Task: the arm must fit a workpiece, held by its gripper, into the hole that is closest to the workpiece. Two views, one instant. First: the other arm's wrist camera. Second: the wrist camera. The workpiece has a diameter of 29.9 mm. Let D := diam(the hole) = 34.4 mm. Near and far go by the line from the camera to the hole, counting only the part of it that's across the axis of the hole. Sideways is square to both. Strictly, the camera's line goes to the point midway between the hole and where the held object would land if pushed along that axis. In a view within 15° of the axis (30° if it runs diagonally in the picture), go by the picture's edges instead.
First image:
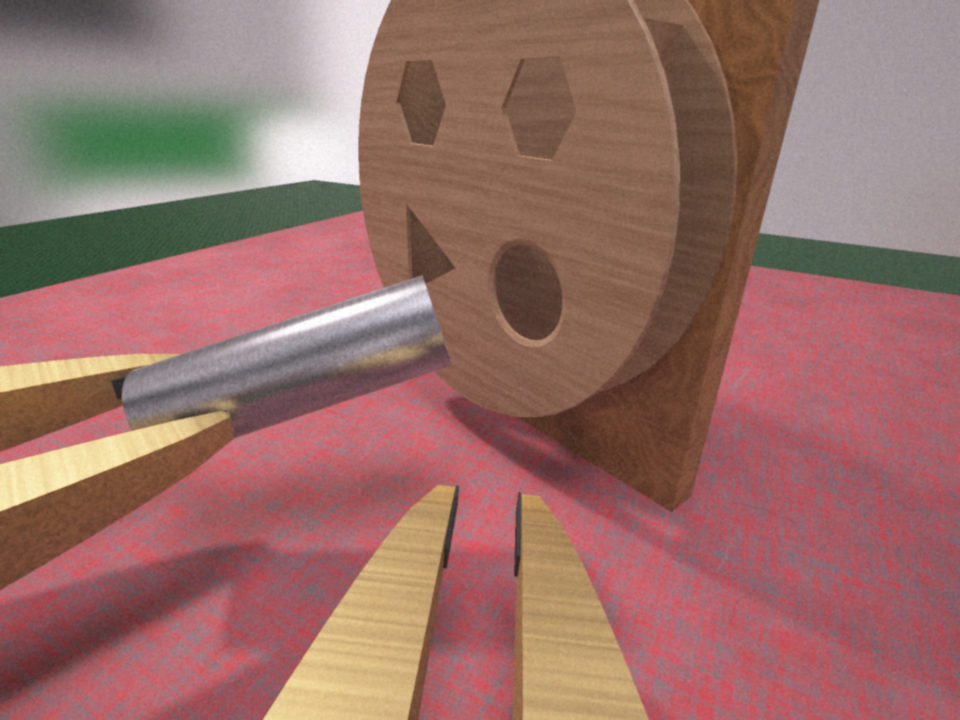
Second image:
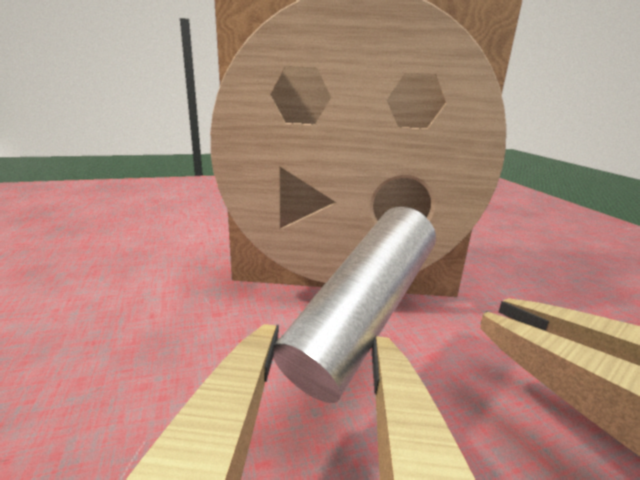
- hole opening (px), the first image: (523, 294)
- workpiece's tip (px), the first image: (437, 320)
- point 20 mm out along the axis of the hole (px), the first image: (480, 306)
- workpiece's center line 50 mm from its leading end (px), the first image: (285, 371)
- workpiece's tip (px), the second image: (407, 232)
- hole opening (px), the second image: (402, 206)
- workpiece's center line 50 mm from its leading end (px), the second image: (360, 297)
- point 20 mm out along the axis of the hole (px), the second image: (406, 218)
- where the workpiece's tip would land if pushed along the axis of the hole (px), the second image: (398, 209)
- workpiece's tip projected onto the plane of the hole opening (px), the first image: (520, 298)
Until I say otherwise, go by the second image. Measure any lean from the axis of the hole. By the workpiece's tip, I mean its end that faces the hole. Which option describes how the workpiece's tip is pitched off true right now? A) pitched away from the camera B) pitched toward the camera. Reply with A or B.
B
